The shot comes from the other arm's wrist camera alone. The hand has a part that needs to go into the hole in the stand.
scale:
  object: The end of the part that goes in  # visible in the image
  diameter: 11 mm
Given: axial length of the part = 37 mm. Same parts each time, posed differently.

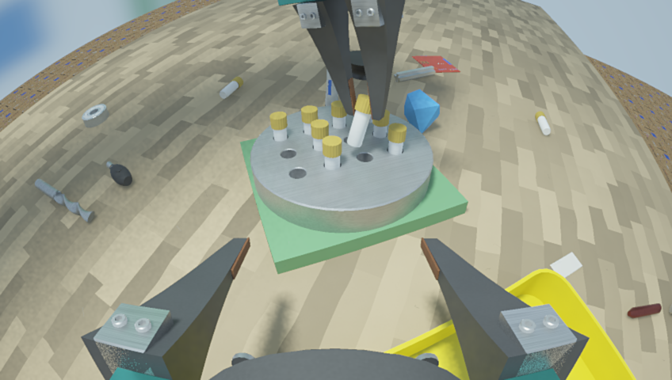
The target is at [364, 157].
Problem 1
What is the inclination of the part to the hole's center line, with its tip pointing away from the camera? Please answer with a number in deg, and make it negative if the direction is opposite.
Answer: -11
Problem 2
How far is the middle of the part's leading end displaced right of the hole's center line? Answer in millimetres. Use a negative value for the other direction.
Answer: -8.7
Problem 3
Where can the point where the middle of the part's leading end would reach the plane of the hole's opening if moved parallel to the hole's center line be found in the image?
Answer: [353, 157]
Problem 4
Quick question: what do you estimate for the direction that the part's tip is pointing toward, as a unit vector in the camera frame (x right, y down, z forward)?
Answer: [-0.25, 0.83, 0.50]

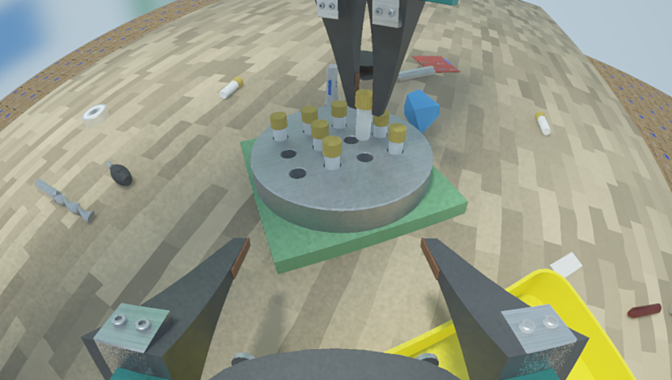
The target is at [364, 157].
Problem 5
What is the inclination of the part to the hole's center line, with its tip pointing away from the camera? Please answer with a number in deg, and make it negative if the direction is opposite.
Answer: 1
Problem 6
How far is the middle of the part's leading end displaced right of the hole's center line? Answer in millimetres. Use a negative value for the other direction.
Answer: -2.6
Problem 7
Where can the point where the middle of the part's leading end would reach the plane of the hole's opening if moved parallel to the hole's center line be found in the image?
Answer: [361, 150]
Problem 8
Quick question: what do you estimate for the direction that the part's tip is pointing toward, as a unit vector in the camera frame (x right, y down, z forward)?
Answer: [-0.01, 0.75, 0.67]

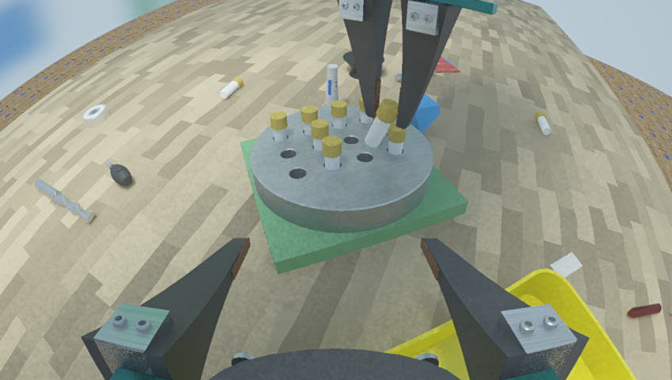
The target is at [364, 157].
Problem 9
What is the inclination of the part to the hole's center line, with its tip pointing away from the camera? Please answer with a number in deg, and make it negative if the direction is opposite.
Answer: 13
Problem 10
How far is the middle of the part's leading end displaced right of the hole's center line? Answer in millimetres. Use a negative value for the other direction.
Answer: 4.3
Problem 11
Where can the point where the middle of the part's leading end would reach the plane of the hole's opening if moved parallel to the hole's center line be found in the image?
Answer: [370, 159]
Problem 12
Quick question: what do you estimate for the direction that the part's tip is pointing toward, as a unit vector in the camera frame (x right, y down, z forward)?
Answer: [-0.27, 0.55, 0.79]

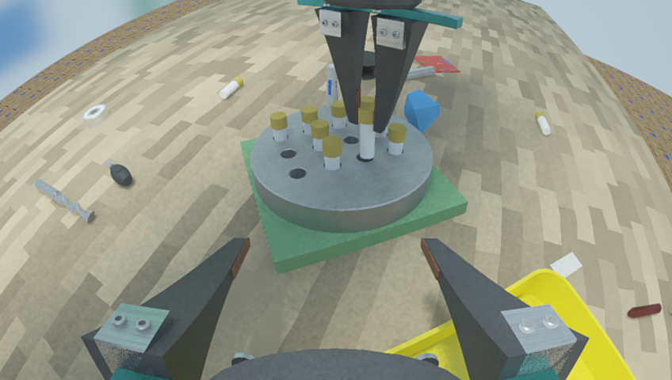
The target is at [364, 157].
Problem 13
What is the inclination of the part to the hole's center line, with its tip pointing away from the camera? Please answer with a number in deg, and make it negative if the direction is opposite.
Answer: -14
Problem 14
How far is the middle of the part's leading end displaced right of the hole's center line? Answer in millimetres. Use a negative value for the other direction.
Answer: 1.4
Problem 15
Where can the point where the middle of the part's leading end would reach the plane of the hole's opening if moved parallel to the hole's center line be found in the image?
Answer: [366, 157]
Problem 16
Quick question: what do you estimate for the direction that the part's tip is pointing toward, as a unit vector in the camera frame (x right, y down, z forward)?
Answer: [0.02, 0.89, 0.46]

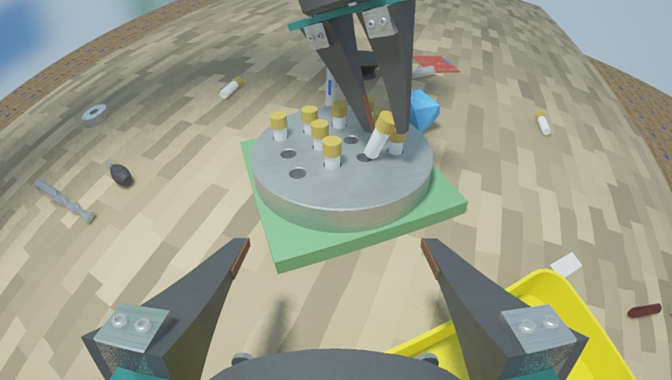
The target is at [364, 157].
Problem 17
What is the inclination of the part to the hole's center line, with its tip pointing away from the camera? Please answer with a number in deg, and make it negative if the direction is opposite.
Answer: 9
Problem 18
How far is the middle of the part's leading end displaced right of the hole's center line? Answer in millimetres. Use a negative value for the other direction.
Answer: 4.3
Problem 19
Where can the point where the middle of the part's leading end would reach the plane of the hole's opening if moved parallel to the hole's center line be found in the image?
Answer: [370, 157]
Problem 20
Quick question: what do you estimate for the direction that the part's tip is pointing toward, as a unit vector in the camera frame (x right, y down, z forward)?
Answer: [-0.28, 0.60, 0.75]

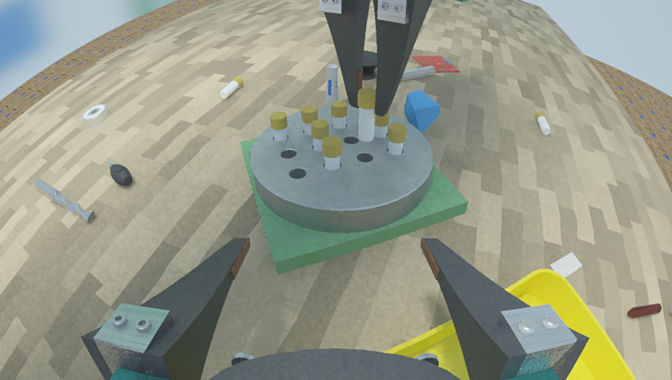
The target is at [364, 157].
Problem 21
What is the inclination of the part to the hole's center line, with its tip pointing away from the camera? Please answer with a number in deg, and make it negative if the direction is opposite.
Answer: 0
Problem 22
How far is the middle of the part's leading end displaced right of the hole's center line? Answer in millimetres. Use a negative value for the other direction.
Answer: 0.0
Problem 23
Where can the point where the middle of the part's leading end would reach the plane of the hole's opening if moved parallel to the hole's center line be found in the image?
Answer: [364, 157]
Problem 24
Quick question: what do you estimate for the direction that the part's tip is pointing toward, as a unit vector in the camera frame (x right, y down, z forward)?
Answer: [0.01, 0.76, 0.65]

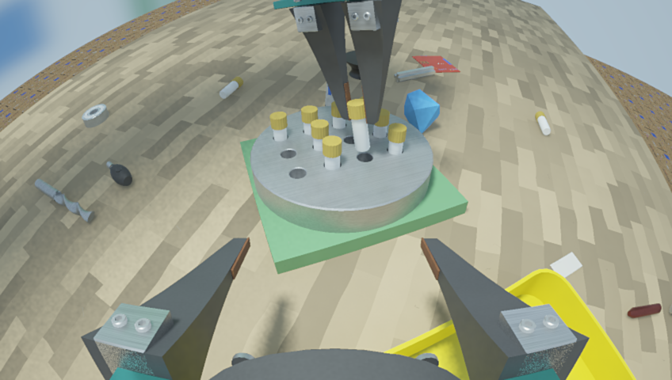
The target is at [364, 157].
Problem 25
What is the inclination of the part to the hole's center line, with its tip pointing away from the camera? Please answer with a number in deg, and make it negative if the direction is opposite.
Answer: -3
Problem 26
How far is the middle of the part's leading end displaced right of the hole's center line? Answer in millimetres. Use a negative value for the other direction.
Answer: -2.0
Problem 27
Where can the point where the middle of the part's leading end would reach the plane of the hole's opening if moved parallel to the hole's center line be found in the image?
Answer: [362, 157]
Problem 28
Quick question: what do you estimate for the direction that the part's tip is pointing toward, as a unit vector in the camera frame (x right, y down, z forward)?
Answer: [0.15, 0.79, 0.59]
